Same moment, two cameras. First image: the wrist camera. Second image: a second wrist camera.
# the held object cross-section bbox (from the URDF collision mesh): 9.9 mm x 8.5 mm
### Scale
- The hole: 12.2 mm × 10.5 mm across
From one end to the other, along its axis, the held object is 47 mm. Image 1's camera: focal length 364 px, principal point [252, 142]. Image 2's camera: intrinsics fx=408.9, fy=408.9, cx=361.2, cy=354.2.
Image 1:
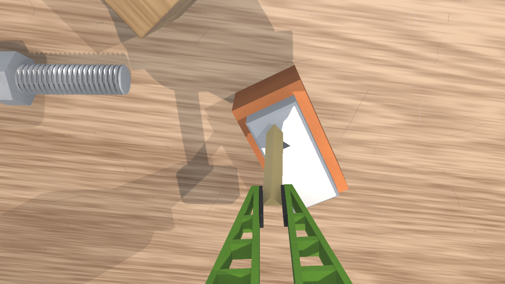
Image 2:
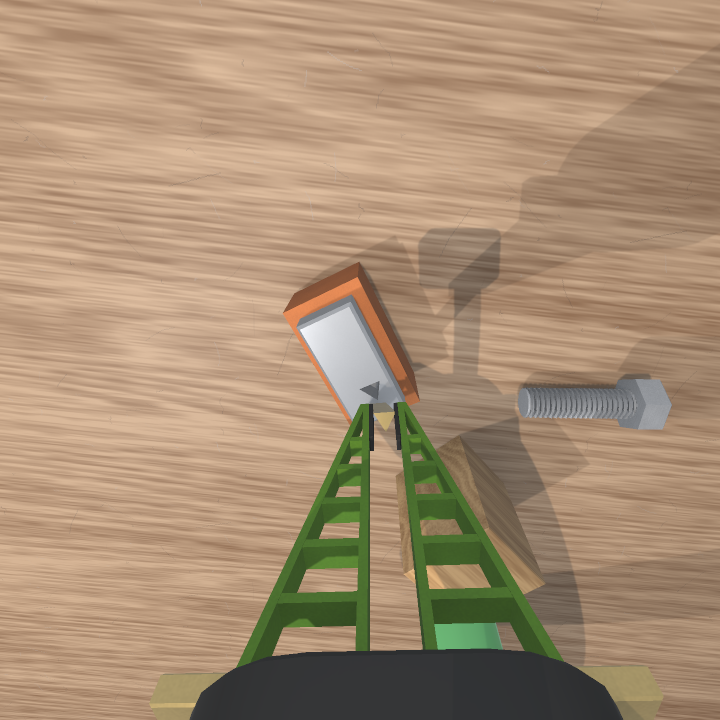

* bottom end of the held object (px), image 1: [274, 129]
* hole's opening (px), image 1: [278, 145]
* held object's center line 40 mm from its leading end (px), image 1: [272, 190]
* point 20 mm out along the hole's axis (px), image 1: [280, 161]
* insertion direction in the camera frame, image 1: [0.02, -0.42, 0.91]
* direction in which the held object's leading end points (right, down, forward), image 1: [0.07, -0.78, 0.62]
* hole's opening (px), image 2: [372, 390]
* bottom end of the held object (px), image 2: [377, 408]
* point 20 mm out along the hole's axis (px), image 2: [372, 410]
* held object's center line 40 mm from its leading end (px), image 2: [383, 417]
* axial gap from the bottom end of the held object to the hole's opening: 1.8 mm
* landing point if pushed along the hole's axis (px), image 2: [377, 406]
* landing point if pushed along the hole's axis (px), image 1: [274, 128]

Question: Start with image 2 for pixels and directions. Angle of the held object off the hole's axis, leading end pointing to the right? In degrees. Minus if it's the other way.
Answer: -4

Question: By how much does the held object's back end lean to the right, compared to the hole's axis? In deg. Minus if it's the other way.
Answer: 4

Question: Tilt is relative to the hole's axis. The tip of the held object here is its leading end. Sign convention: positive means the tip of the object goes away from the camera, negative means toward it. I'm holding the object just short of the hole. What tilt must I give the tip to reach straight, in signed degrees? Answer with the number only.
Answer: -27

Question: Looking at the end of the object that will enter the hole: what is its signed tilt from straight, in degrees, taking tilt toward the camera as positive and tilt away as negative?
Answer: -27°

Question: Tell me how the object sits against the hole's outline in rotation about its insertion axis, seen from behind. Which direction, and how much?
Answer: Clockwise, 22 degrees

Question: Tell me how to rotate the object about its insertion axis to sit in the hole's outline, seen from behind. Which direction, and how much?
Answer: Counterclockwise, 22 degrees

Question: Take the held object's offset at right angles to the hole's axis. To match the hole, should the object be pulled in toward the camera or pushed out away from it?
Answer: Pulled in

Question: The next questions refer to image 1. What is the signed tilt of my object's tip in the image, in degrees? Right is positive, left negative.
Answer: 6°
